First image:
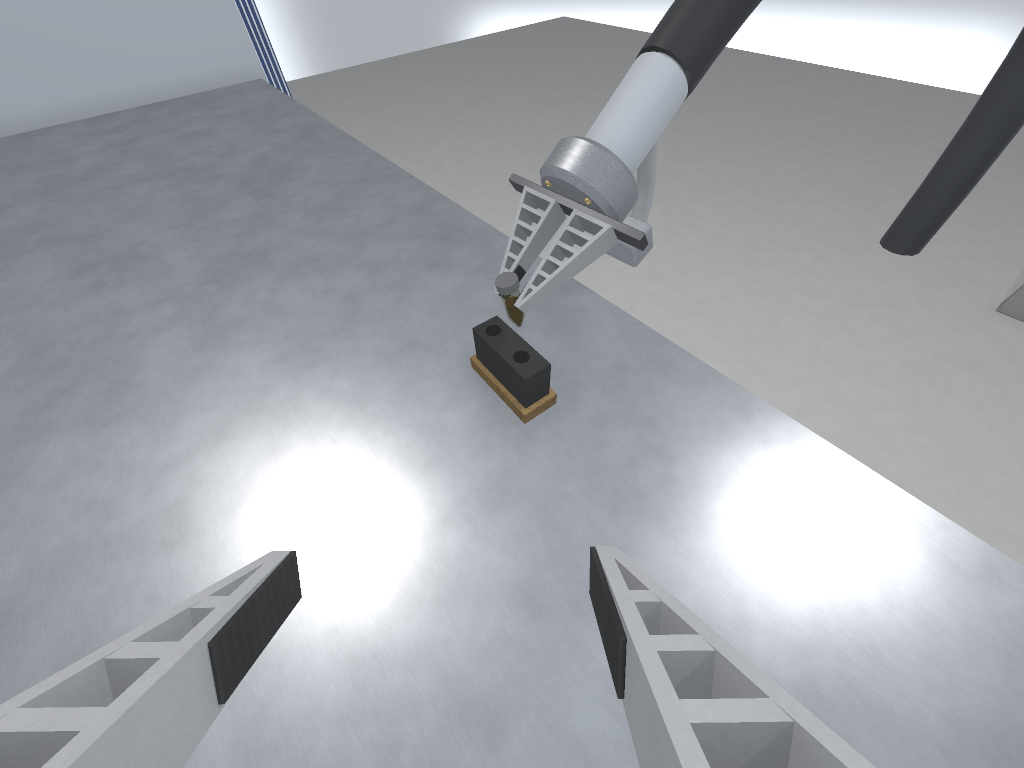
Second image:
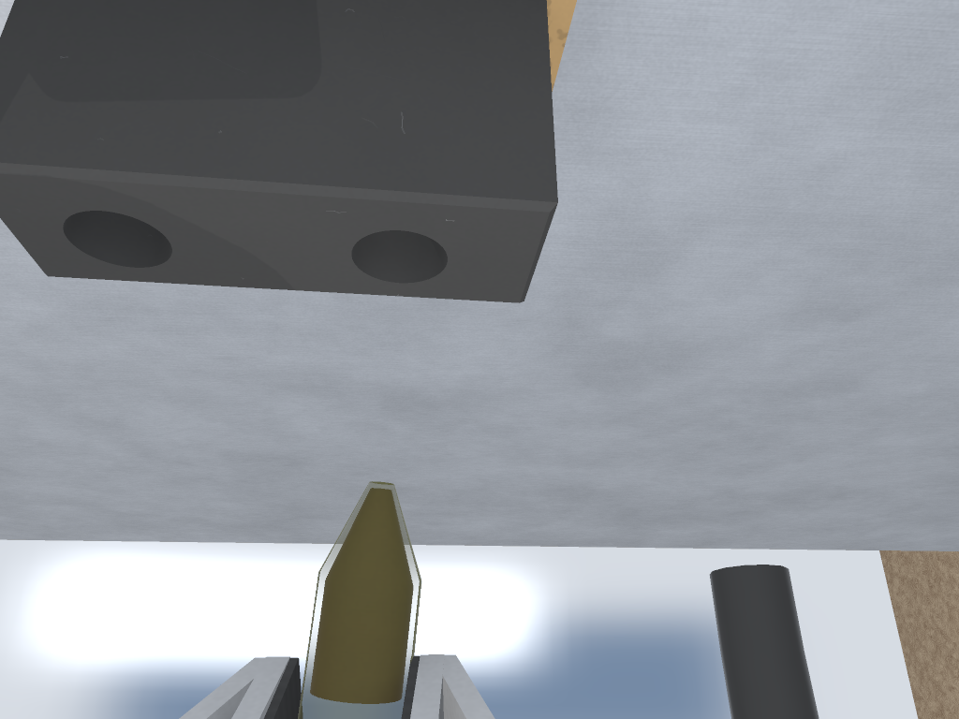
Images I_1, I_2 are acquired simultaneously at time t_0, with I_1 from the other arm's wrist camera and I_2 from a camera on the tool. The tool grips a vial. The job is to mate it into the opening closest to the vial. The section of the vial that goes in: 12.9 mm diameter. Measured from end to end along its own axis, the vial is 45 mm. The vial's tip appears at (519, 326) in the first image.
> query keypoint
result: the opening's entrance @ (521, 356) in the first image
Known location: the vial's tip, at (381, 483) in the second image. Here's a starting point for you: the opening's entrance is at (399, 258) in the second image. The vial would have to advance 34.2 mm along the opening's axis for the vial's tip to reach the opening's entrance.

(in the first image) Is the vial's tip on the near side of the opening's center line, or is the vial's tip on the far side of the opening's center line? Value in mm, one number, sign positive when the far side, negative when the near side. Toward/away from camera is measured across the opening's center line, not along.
+0.4
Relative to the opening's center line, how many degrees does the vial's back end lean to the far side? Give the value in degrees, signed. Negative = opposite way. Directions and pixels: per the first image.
-3
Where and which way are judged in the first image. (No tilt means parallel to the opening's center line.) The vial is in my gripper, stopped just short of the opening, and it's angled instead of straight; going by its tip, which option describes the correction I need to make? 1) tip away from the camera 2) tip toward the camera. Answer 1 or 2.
2
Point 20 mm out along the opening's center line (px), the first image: (520, 339)
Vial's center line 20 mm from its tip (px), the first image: (514, 307)
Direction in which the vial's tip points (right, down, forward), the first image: [0.21, 0.57, 0.79]
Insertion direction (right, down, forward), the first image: [0.03, 0.62, 0.78]
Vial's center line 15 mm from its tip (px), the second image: (367, 604)
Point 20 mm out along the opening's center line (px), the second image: (393, 381)
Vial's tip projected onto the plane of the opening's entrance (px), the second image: (394, 259)
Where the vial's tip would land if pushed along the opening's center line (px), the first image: (520, 356)
